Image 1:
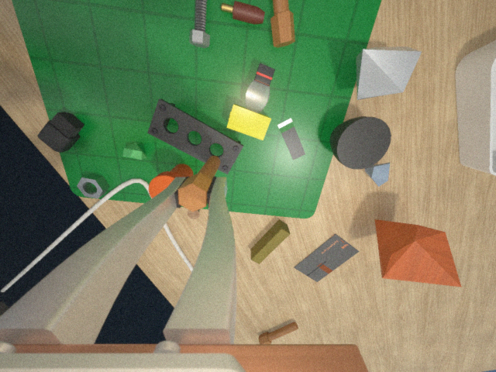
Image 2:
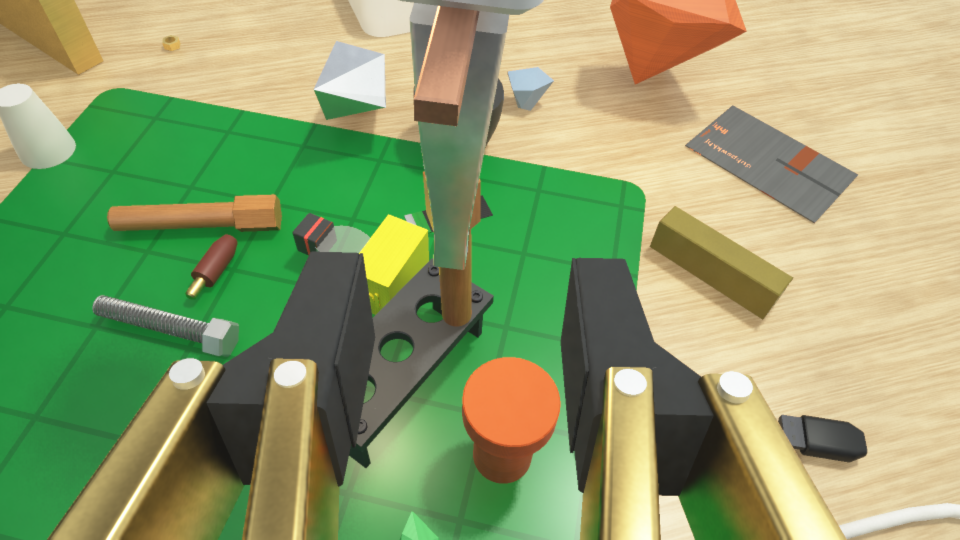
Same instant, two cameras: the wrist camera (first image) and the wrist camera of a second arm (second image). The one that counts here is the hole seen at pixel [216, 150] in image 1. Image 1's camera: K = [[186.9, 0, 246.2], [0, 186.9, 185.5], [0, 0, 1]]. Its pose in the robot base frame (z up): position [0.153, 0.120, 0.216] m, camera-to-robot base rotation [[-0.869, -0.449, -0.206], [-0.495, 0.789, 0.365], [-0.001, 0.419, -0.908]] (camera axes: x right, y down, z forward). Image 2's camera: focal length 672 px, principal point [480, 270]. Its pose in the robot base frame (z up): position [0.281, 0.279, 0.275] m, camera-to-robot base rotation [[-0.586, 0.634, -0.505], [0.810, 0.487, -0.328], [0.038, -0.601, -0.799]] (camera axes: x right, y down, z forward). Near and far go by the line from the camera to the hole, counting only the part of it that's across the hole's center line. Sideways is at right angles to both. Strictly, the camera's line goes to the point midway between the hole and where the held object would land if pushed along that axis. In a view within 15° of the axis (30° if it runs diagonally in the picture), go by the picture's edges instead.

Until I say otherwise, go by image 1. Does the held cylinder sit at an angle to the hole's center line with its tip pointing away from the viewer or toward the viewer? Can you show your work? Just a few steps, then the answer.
If it were straight, the held cylinder would be seen about 20° from end-on
It's seen about 18° from end-on
Its rear end leans 20 - 18 = 2° toward the viewer, so its tip points away from the viewer
Final answer: Away
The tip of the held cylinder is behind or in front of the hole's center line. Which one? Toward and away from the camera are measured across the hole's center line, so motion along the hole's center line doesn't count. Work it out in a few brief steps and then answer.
Image 1: tip at [214, 161], hole at [216, 150]
Image 2: tip at [456, 315], hole at [432, 308]
Let g be the gap along the axis, d the offset away from image 1's camera, and s the offset to the right in image 1
s ≈ 3.7 mm
In image 1 it looks 10.5 mm out along the axis: 0.29 g + 0.96 d - 0.03 s = 10.5
In image 2 it looks -3.3 mm out along the axis: 0.55 g - 0.56 d + 0.62 s = -3.3
Solving: g = 0.8 mm, d = 10.8 mm
Final answer: Behind
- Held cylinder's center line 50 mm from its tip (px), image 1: [203, 179]
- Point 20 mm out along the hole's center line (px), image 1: [212, 156]
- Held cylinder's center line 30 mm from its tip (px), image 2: [455, 273]
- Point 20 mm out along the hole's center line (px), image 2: [431, 281]
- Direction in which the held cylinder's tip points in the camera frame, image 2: [-0.01, 0.60, 0.80]
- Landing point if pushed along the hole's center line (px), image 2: [456, 316]
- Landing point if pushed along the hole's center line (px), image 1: [214, 161]
